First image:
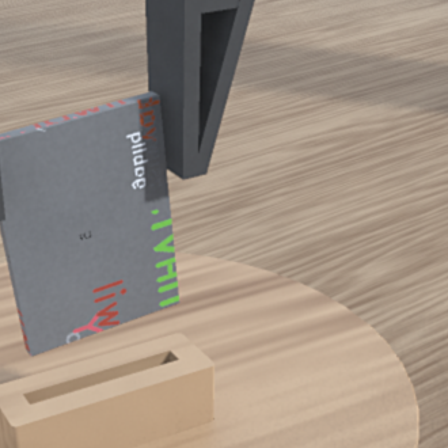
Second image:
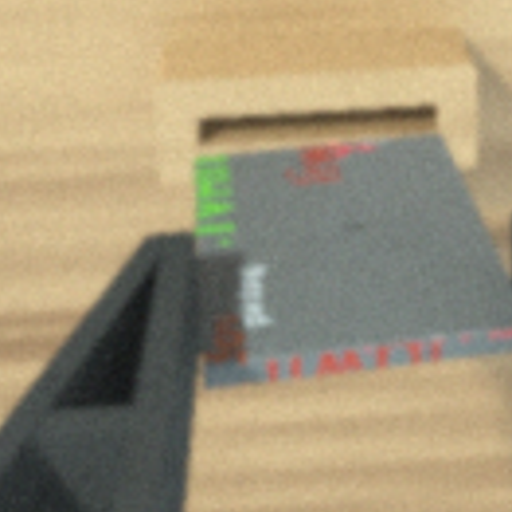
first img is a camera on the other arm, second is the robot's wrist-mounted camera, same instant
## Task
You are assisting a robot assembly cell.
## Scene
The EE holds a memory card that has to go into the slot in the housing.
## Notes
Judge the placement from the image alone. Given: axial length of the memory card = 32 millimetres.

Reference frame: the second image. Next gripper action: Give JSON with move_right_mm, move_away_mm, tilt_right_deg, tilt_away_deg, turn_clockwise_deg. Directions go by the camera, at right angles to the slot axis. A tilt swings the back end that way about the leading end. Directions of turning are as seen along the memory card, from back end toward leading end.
{"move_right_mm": 0.1, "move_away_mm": 1.7, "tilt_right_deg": -5, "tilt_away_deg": 0, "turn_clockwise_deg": 0}
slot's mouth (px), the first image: [102, 376]
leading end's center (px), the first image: [104, 326]
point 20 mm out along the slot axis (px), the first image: [94, 258]
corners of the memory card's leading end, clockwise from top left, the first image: [26, 350], [173, 298], [179, 303], [31, 357]
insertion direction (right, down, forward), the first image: [0.05, 0.86, 0.51]
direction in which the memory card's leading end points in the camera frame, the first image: [0.13, 0.83, 0.55]
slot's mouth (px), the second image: [317, 125]
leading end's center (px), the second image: [319, 153]
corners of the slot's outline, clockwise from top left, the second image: [196, 117], [437, 104], [437, 132], [198, 145]
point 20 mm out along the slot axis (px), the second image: [324, 226]
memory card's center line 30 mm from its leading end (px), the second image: [366, 341]
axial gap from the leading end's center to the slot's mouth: 9.6 mm
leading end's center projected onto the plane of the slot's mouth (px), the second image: [316, 109]
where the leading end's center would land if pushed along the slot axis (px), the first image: [108, 381]
